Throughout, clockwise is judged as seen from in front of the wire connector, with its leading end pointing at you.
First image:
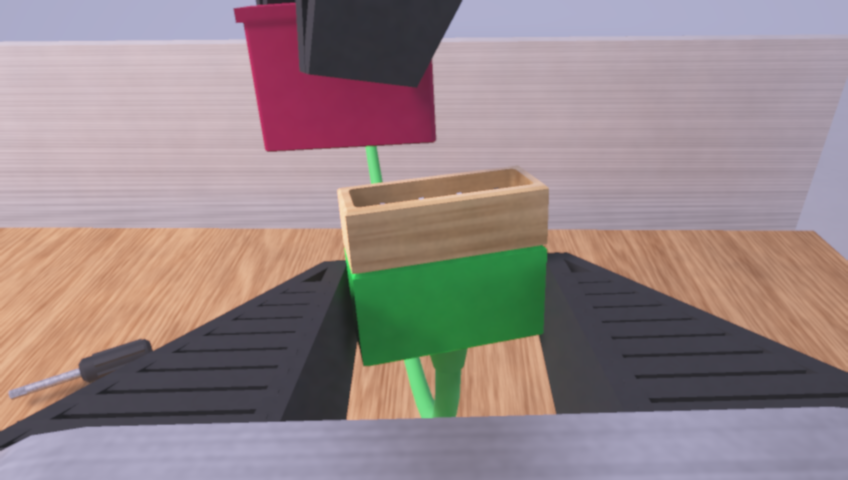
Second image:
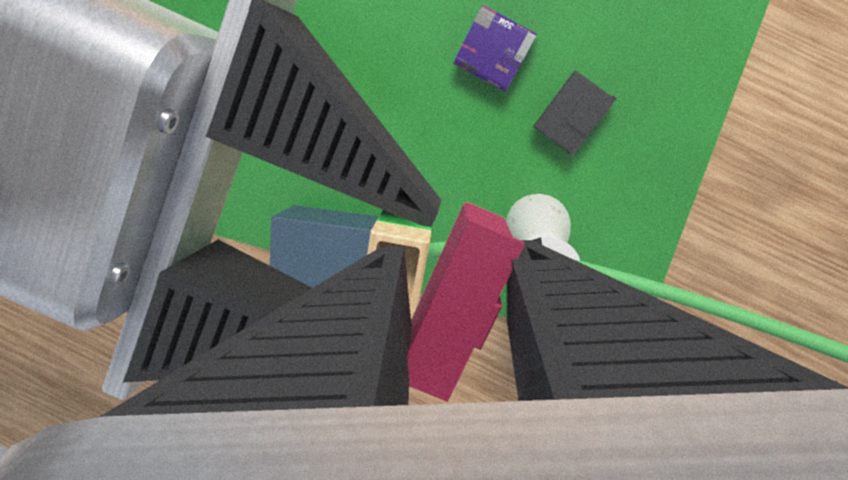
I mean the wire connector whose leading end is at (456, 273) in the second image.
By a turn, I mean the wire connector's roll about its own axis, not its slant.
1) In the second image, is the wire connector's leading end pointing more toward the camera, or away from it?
away

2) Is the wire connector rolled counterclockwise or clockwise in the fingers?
counterclockwise

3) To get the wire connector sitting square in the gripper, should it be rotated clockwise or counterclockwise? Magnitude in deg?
clockwise, 27°
